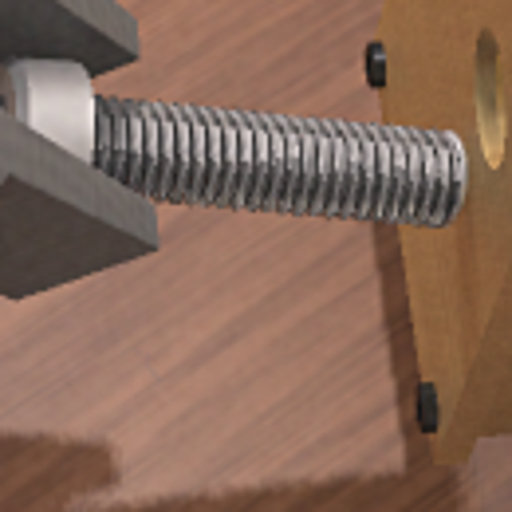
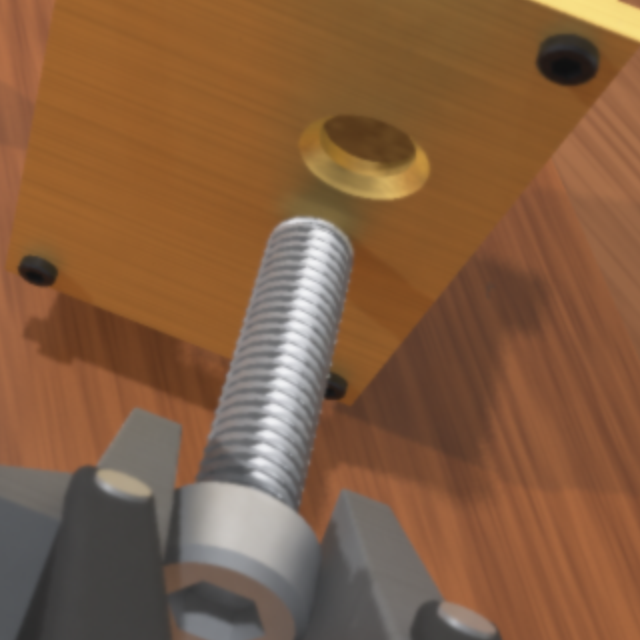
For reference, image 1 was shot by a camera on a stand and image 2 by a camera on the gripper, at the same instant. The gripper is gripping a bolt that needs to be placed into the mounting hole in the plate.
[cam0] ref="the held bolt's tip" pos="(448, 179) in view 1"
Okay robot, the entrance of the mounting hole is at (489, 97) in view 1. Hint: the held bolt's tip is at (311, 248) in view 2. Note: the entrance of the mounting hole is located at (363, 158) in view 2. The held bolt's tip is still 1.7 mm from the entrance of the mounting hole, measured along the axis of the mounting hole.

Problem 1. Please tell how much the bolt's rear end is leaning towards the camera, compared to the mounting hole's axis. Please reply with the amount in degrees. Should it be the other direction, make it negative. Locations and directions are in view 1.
14
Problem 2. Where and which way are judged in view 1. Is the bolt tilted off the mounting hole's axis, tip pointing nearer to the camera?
no
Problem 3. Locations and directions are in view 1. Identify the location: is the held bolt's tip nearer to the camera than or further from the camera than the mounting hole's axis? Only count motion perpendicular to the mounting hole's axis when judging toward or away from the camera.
further
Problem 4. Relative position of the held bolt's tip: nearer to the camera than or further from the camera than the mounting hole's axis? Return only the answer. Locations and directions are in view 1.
further
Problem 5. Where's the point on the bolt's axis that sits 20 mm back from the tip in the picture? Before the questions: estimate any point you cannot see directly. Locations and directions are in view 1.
(292, 165)
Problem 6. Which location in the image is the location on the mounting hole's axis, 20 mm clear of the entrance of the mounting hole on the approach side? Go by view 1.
(314, 105)
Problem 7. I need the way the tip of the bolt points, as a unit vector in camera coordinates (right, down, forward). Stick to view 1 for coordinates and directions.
[0.94, 0.13, 0.30]
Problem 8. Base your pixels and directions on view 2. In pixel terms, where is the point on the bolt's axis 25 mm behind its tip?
(275, 384)
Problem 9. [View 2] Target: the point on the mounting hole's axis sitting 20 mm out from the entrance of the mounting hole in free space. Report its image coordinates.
(323, 294)
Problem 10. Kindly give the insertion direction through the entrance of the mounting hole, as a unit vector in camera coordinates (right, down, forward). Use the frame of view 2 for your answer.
[0.30, -0.74, 0.60]
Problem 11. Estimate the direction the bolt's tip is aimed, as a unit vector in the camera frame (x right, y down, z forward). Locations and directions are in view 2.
[0.23, -0.55, 0.80]
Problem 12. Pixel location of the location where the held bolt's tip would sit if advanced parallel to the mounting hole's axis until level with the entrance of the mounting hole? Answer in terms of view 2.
(314, 238)
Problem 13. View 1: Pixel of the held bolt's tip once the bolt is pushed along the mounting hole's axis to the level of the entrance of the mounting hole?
(461, 179)
